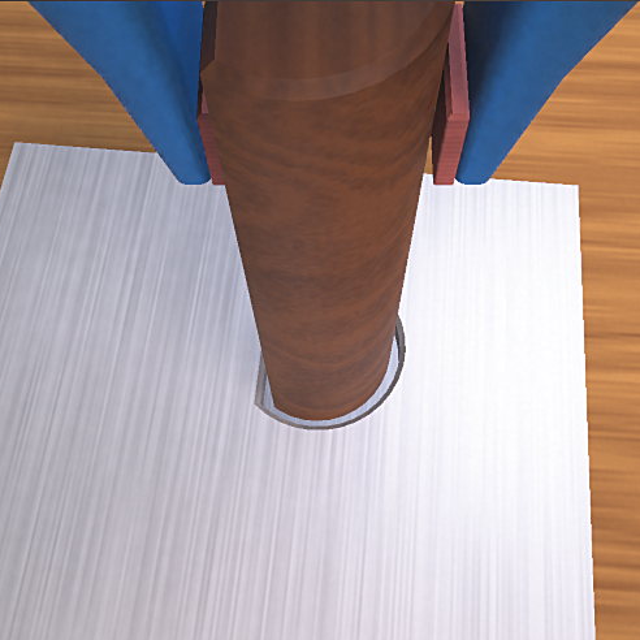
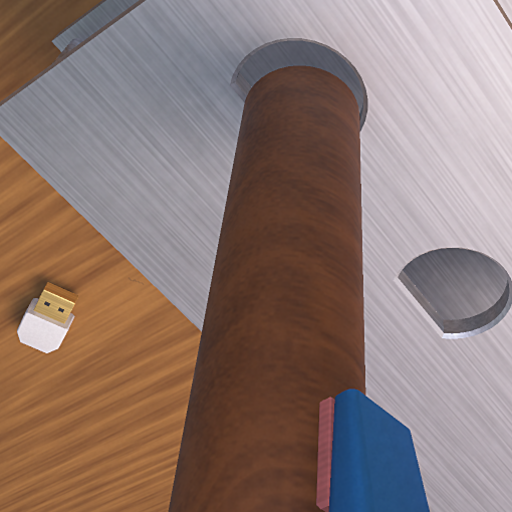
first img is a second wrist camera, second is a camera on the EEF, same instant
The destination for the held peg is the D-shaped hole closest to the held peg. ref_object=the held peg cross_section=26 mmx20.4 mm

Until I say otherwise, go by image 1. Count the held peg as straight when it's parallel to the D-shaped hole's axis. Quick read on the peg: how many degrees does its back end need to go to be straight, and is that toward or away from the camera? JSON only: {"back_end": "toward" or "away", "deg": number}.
{"back_end": "away", "deg": 5.4}

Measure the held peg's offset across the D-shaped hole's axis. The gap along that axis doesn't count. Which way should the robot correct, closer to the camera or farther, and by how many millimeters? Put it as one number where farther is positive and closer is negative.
+1.8 mm

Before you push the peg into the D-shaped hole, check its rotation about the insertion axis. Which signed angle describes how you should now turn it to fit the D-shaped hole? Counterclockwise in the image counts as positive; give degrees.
-5.2°
